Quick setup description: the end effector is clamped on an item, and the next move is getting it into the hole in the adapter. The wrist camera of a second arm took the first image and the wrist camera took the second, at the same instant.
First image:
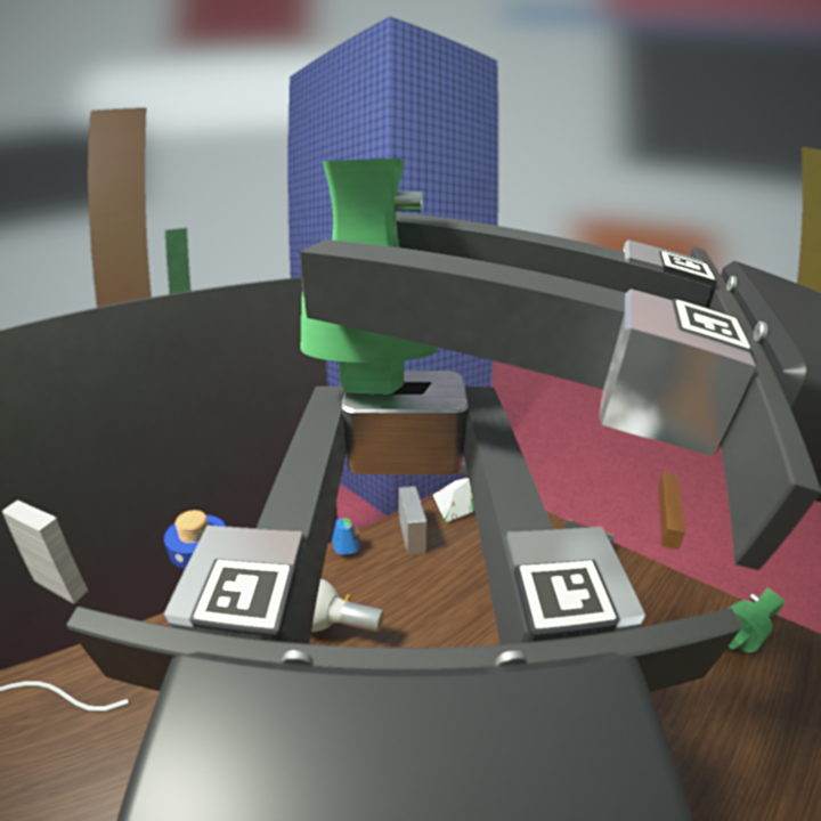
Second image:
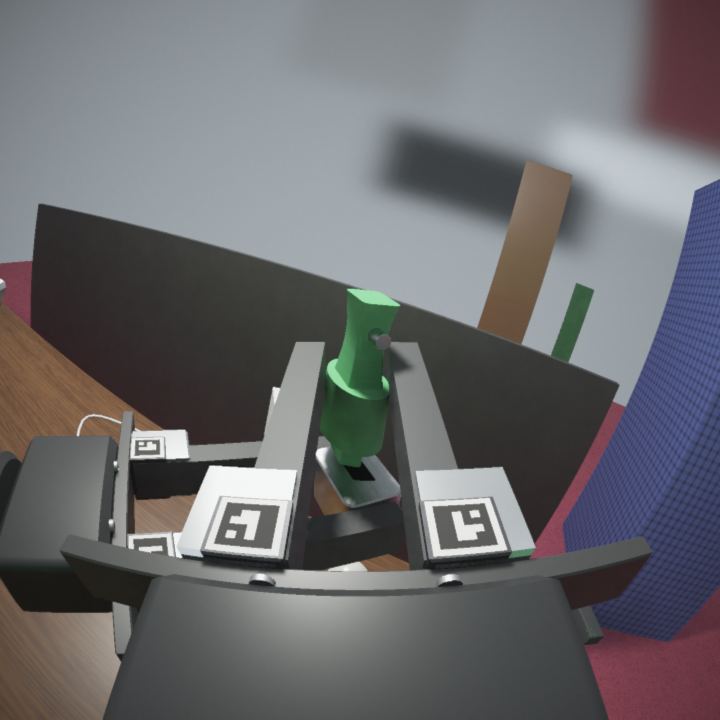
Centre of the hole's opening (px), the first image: (399,388)
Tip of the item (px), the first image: (369,388)
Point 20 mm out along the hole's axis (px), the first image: (398,334)
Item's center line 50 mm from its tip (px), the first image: (365,239)
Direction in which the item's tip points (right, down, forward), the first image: [0.00, 0.89, 0.46]
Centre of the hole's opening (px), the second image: (355,467)
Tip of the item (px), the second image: (343,453)
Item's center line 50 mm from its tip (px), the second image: (362,354)
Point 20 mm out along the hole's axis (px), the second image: (358,430)
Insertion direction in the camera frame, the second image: [-0.07, 0.91, 0.41]
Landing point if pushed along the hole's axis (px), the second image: (343,454)
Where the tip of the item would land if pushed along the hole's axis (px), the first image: (369,390)

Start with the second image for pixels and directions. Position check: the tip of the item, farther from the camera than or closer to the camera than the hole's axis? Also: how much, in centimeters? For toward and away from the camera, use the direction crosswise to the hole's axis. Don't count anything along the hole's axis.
Farther, 0.83 cm

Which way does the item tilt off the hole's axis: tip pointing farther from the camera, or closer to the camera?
Closer

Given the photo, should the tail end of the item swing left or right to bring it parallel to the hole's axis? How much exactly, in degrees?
Left, 5°

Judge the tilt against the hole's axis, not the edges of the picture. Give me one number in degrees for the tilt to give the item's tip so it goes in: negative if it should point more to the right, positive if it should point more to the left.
-5°

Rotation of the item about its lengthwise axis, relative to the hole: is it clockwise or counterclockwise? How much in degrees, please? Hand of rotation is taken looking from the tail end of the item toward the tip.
Clockwise, 6°

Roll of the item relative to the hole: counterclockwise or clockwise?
Clockwise

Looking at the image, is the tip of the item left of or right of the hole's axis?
Left

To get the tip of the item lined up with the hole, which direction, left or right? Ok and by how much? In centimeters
Right, 0.58 cm

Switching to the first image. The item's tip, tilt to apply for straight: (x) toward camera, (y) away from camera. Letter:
y

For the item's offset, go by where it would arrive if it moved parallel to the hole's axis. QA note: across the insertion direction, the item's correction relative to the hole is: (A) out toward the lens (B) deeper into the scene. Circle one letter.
B
